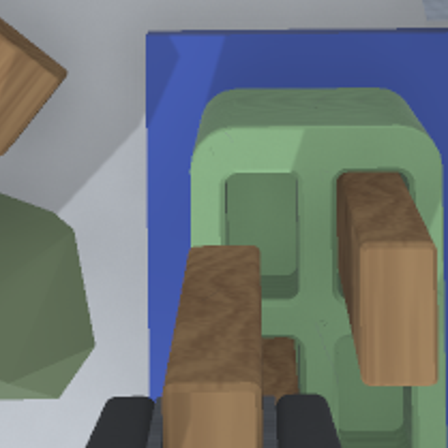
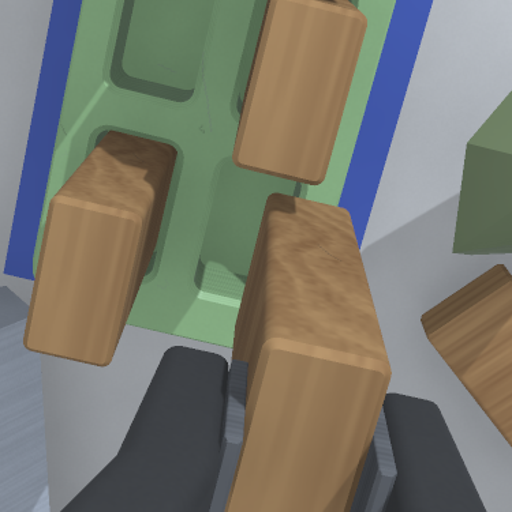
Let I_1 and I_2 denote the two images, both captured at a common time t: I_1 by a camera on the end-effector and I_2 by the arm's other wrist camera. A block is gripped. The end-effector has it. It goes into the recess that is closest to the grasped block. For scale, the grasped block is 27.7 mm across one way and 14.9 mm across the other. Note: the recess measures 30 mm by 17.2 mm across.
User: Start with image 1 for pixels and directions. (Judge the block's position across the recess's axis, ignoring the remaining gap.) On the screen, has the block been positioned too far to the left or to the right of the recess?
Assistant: It has been positioned too far to the left.
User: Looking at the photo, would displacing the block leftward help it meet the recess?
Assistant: No
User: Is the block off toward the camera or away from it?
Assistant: away
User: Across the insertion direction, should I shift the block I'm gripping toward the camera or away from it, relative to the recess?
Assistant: I should shift it toward the camera.
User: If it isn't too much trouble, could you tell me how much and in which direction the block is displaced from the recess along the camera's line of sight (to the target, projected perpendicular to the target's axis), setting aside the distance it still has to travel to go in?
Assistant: 5 mm away from the camera
